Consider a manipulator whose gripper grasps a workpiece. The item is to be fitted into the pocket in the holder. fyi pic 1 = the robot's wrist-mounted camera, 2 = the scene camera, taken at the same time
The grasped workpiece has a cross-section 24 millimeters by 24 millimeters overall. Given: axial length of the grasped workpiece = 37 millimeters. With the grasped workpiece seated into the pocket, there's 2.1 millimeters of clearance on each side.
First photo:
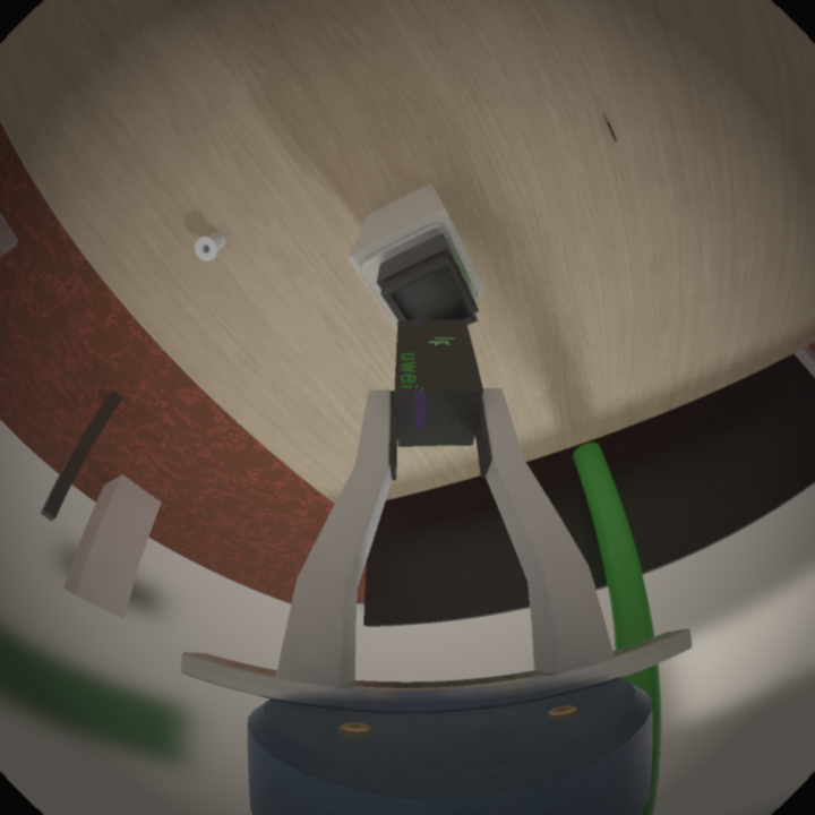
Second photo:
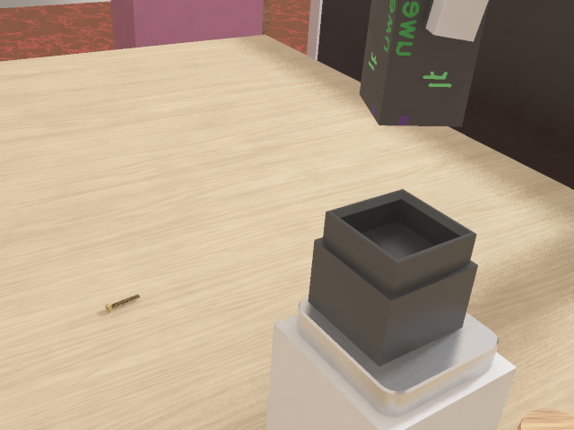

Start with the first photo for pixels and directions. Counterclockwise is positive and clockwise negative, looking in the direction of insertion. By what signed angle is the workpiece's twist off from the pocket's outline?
-26.9°
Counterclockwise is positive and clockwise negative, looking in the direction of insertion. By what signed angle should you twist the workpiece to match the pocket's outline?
+26.9°
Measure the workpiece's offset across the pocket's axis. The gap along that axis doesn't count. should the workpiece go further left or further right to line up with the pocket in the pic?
further right
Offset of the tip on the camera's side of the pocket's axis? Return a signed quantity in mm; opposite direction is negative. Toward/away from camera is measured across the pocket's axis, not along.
5
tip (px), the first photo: [431, 347]
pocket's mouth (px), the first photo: [431, 307]
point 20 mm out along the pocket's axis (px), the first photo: [433, 329]
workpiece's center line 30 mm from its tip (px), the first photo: [436, 404]
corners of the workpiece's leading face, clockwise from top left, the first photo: [397, 320], [466, 319], [461, 372], [400, 373]
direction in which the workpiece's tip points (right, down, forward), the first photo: [0.00, -0.71, 0.70]
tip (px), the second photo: [408, 110]
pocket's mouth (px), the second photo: [400, 221]
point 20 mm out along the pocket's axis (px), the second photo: [410, 166]
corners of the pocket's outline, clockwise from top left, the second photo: [339, 212], [402, 194], [462, 231], [397, 254]
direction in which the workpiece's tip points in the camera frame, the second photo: [-0.07, 0.86, 0.51]
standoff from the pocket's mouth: 40 mm
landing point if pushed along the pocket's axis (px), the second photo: [389, 225]
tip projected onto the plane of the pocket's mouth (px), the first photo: [426, 299]
